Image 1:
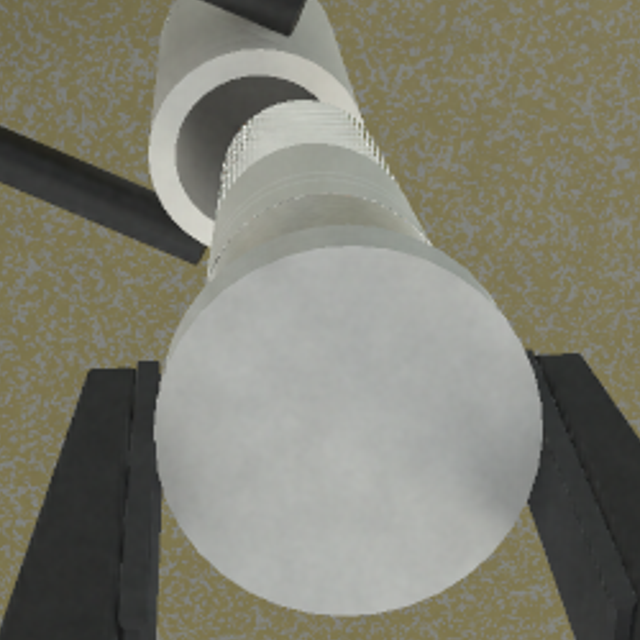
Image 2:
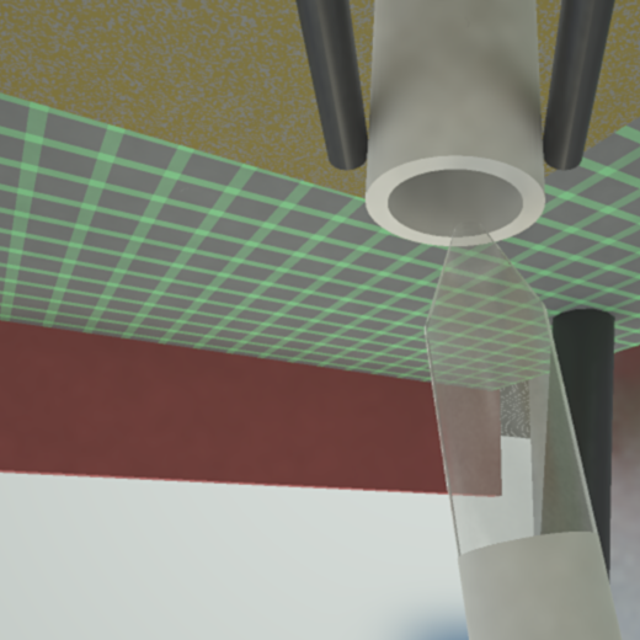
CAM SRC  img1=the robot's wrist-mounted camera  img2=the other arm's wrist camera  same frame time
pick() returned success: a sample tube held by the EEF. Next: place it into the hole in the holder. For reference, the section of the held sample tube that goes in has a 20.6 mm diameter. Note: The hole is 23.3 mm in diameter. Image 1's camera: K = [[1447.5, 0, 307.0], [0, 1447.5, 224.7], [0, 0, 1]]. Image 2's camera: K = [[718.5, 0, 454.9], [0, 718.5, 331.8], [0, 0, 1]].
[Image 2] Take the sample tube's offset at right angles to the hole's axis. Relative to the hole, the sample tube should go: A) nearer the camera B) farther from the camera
A
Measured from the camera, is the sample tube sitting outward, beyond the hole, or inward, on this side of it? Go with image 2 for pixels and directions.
Outward
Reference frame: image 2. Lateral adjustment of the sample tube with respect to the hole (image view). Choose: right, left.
Left
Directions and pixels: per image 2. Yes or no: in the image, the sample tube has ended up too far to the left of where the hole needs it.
No
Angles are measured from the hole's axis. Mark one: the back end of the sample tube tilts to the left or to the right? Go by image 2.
right
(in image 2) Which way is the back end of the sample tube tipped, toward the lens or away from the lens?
Toward the lens
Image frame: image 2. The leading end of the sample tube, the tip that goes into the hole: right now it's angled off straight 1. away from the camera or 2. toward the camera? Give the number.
1
